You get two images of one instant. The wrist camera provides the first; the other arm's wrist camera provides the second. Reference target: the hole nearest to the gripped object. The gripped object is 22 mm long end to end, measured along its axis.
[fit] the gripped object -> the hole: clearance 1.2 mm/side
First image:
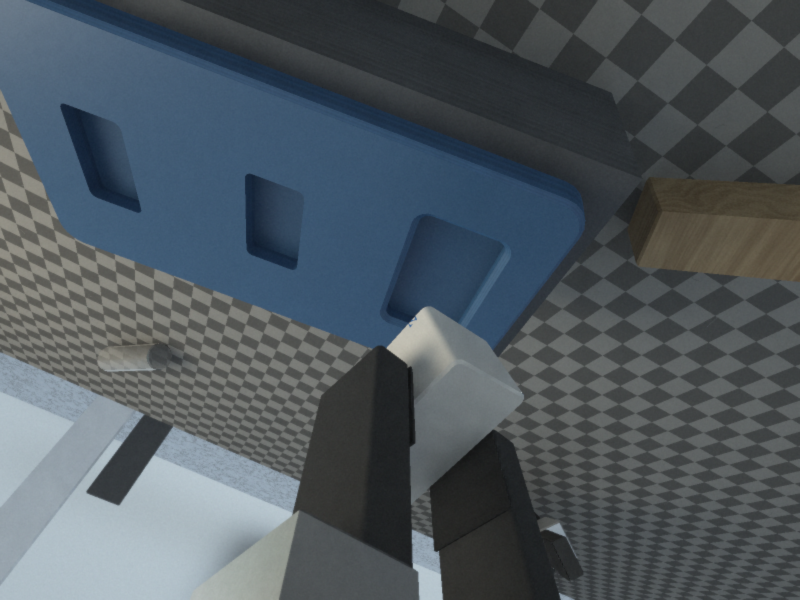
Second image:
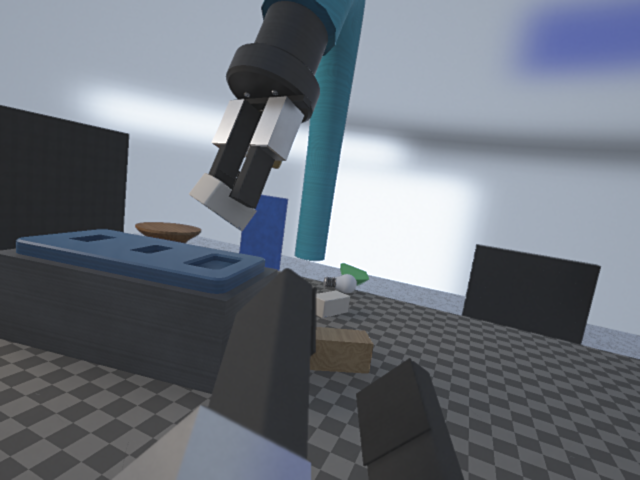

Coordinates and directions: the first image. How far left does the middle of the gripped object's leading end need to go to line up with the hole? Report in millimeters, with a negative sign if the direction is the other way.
-2.9

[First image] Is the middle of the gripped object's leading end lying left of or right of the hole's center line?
left

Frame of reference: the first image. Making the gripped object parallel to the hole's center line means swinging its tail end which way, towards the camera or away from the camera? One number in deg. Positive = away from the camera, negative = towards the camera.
17

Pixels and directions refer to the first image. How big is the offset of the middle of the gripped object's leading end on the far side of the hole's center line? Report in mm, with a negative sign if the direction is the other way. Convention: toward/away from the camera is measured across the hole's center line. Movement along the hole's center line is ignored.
1.9

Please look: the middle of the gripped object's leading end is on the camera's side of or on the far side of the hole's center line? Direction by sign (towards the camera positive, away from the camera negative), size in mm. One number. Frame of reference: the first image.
-1.9

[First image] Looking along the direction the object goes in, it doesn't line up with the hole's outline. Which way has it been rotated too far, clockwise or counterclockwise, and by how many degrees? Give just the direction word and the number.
clockwise 26

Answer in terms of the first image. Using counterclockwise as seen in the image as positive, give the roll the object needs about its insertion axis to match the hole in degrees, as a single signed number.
26
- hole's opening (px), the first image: (437, 287)
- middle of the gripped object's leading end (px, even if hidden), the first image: (402, 383)
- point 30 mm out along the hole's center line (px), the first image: (420, 354)
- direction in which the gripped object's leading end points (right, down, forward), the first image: [-0.25, -0.53, 0.81]
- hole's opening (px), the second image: (215, 260)
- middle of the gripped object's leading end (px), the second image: (216, 213)
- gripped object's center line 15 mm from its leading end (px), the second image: (227, 199)
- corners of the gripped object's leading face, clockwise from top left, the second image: (188, 194), (204, 205), (241, 231), (226, 221)
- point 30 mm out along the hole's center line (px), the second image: (219, 225)
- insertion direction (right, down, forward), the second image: [-0.14, 0.98, 0.14]
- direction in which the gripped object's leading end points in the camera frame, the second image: [-0.57, 0.82, -0.12]
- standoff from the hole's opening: 40.0 mm
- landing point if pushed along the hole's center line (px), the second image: (211, 260)
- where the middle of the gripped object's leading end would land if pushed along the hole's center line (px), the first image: (428, 289)
